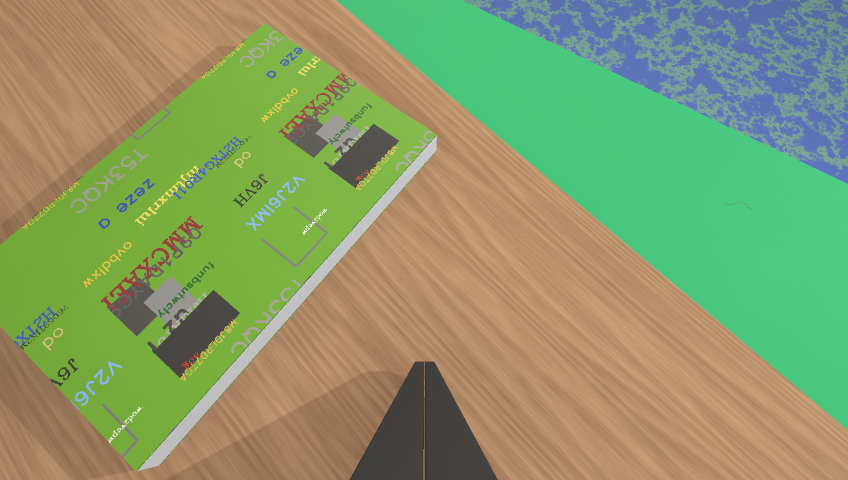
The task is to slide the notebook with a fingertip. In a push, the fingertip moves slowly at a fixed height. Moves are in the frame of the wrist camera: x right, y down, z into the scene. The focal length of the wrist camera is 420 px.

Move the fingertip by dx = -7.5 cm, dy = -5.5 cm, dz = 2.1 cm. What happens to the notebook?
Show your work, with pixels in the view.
The push goes from (424, 371) to (227, 210).
In the view, it goes mostly left.
The center of mass is at (220, 209).
The push's line passes through the center of mass.
Pushing left, through the center of mass, slides it with almost no turn.
Answer: It slides along with almost no turn.
